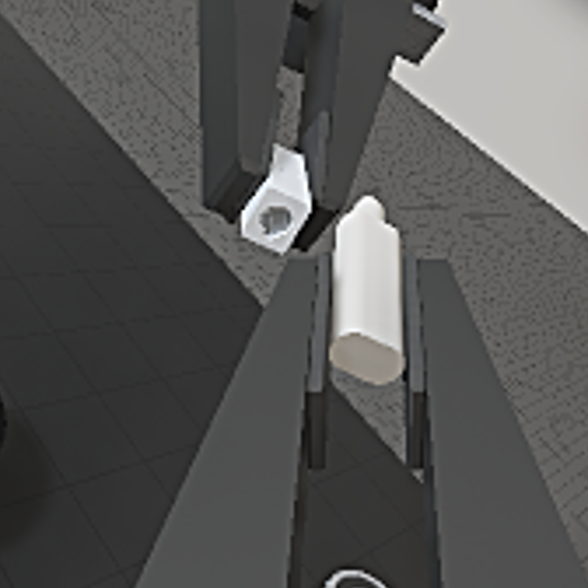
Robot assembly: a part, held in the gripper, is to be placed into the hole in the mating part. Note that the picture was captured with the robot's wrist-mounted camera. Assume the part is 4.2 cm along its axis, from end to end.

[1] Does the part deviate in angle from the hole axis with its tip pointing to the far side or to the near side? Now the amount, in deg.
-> near side, 6 degrees
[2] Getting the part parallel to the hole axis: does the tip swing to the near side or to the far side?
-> far side
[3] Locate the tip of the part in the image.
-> (368, 203)
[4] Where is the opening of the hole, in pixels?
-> (276, 220)
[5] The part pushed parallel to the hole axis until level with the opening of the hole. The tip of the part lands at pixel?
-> (367, 201)
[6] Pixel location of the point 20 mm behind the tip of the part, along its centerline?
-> (367, 268)
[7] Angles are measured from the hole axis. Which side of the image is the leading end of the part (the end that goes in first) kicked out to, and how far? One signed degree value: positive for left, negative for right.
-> -10°
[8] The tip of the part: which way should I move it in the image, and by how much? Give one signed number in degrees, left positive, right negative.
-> 10°
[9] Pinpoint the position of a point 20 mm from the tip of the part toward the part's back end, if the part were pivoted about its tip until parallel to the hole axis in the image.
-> (384, 255)
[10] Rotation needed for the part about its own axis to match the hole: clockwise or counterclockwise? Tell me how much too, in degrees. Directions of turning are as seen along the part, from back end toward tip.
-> Unclear from this view: probably between 12 degrees clockwise and 16 degrees counterclockwise. I'd look again from closer, or from another side.
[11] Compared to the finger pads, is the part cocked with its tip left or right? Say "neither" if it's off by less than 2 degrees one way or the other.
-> neither
